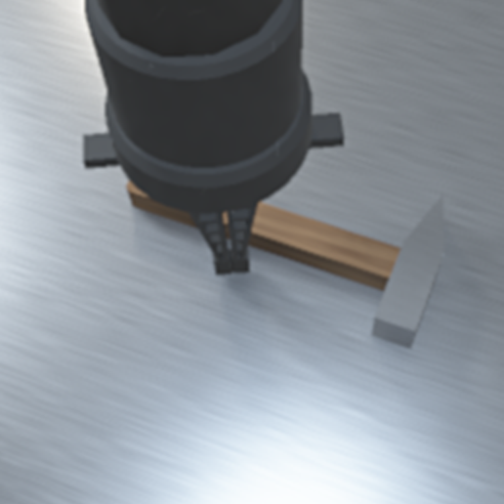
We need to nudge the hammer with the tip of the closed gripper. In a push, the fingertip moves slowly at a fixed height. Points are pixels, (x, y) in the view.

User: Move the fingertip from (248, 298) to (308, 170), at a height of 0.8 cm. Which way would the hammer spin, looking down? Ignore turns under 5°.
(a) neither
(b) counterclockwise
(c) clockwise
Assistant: c
